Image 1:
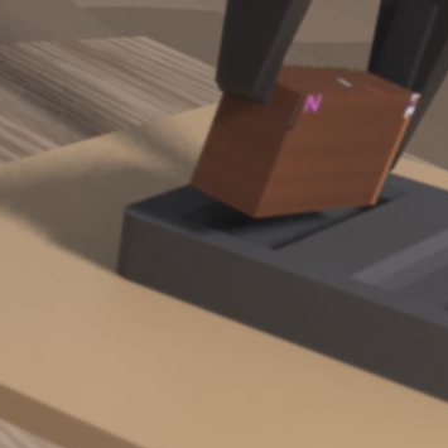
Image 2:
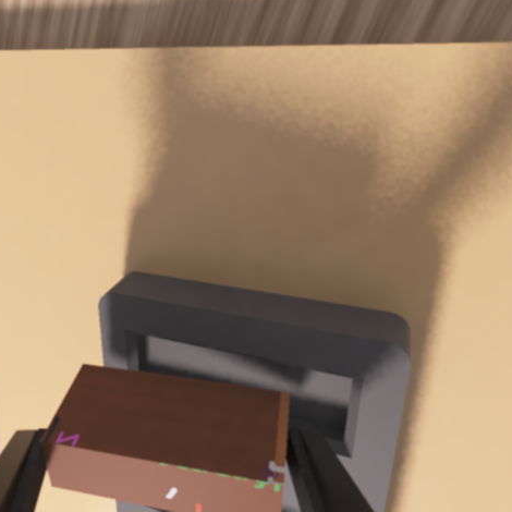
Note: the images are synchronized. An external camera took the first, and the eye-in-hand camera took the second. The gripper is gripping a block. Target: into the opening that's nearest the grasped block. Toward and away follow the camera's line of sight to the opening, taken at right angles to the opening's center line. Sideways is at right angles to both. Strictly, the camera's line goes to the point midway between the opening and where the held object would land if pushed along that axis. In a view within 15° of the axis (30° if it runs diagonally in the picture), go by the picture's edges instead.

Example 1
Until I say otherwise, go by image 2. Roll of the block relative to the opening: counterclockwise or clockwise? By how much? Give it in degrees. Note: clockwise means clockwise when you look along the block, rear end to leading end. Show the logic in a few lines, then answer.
Across its leading end, its midline runs from [86, 385] to [287, 415]
Matched to the opening, that would run from [87, 387] to [287, 414]
So it's rolled about 1° clockwise
So: clockwise, 1°

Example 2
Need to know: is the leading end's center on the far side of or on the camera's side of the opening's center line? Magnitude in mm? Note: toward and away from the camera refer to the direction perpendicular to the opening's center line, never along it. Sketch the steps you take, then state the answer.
Image 2: leading end at [182, 400], opening at [232, 390]
Image 1: leading end at [286, 194], opening at [299, 203]
Let g be the gap along the axis, d the offset away from image 2's camera, and s the offset to the right in image 2
s ≈ -8.6 mm
In image 2 it looks 7.0 mm out along the axis: 0.65 g + 0.76 d + 0.04 s = 7.0
In image 1 it looks 1.2 mm out along the axis: 0.95 g - 0.23 d + 0.2 s = 1.2
Solving: g = 4.5 mm, d = 5.8 mm
So: far side, 5.8 mm

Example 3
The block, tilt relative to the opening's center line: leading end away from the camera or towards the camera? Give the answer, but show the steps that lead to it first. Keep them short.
If it were straight, the block would be seen about 44° from end-on
It's seen about 48° from end-on
Its rear end leans 48 - 44 = 4° away from the camera, so its leading end points towards the camera
So: towards
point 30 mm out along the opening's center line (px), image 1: [329, 46]
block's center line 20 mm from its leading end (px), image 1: [327, 90]
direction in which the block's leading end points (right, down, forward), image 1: [-0.29, 0.88, 0.38]
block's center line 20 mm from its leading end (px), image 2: [159, 477]
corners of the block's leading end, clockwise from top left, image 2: [82, 363], [289, 392], [285, 438], [90, 406]
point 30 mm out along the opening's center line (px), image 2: [183, 493]
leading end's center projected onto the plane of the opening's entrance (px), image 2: [189, 388]
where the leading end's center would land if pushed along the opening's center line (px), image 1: [282, 218]

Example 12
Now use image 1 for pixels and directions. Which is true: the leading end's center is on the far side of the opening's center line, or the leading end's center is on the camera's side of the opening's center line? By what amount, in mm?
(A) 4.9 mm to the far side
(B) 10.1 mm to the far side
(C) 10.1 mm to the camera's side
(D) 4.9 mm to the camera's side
C

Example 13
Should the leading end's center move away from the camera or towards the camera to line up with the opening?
away
